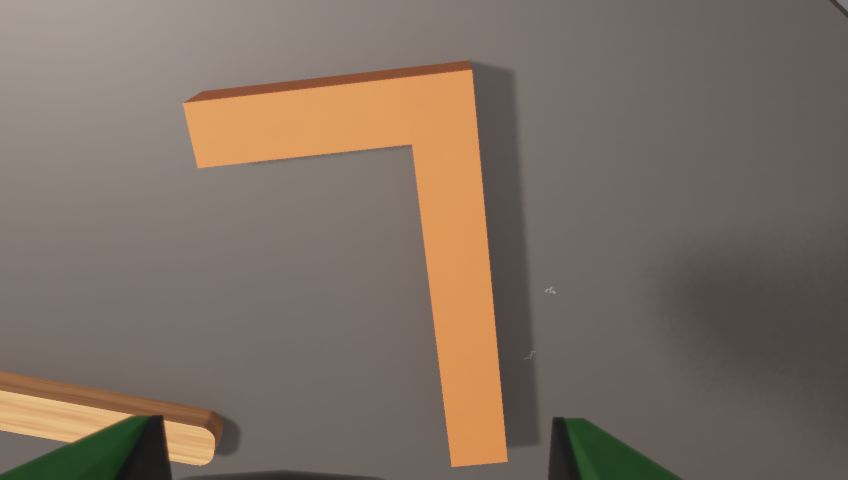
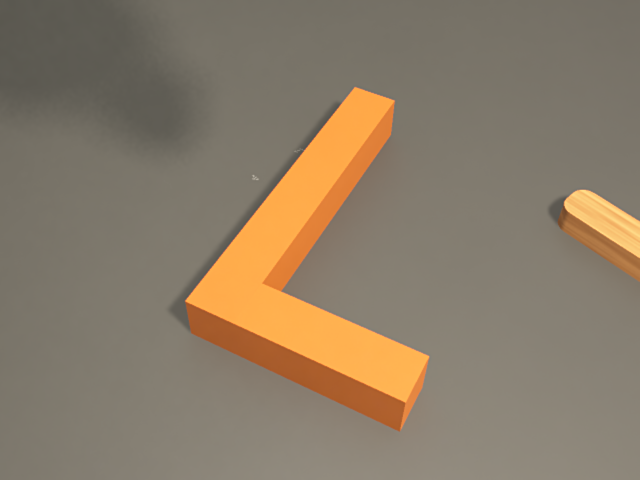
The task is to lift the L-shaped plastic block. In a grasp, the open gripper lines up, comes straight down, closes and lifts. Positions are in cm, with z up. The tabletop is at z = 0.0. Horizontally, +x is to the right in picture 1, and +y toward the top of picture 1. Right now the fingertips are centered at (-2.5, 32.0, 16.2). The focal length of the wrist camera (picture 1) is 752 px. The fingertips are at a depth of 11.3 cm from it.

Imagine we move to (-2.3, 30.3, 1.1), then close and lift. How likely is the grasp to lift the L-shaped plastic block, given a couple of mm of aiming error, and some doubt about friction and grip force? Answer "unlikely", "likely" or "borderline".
borderline
